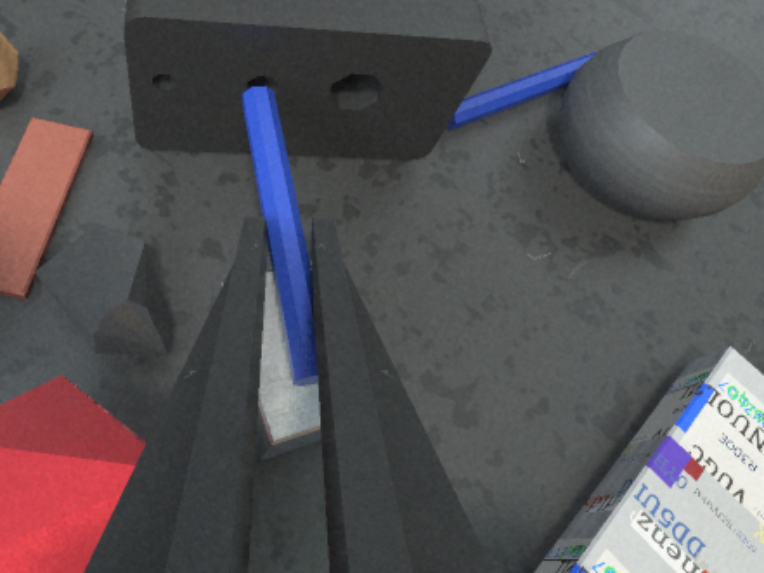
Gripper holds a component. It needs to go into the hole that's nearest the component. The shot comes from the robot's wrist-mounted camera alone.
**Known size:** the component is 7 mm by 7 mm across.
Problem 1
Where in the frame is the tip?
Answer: (257, 96)
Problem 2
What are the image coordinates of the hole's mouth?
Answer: (262, 87)
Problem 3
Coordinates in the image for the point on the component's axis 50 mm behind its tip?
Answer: (298, 306)
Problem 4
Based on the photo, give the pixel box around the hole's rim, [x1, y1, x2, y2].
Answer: [246, 76, 278, 98]
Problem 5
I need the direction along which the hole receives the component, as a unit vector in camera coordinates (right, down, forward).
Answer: [-0.06, -0.88, 0.47]
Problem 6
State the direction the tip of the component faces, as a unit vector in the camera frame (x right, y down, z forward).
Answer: [-0.18, -0.88, 0.44]
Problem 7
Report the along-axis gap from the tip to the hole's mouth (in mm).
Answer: 7.1 mm
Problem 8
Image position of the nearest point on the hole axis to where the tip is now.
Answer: (263, 111)
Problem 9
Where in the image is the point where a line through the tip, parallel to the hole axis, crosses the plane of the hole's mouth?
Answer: (256, 72)
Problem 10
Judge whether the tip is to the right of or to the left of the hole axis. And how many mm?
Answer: Left, 1.2 mm
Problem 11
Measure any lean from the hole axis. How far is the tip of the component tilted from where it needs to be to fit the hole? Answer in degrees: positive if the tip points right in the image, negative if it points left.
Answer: -7°
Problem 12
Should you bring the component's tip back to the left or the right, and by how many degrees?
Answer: The right, 7°
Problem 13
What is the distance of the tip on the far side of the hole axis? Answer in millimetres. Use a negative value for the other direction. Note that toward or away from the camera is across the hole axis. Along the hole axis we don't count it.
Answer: -5.3
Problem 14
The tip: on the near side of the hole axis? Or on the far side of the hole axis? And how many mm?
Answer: Near side, 5.3 mm
